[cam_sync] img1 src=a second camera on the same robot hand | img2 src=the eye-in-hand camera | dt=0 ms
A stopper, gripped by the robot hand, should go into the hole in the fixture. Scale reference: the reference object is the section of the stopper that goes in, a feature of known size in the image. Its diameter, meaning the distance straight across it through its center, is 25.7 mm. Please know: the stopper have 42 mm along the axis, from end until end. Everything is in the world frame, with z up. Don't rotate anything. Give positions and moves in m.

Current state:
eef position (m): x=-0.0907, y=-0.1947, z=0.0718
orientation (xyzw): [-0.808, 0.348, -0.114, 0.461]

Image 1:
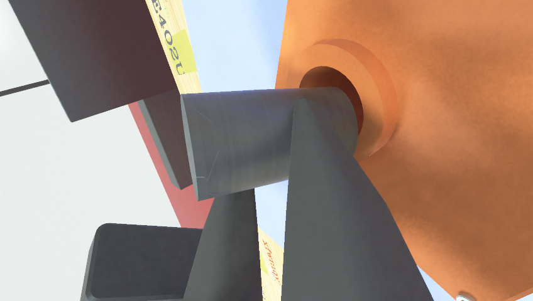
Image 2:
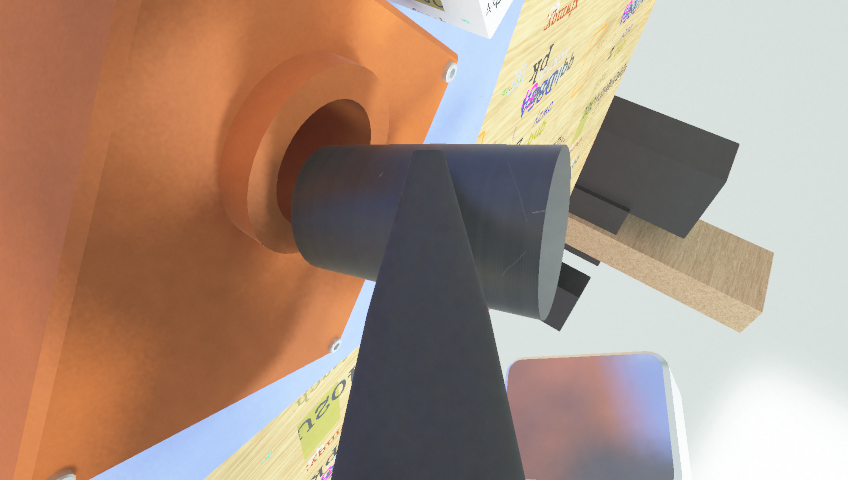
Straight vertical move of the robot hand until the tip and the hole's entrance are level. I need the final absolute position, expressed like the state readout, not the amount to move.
x=-0.0907, y=-0.1947, z=0.0675
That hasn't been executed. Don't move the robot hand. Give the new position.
x=-0.0907, y=-0.1947, z=0.0718
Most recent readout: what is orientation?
[-0.808, 0.348, -0.114, 0.461]
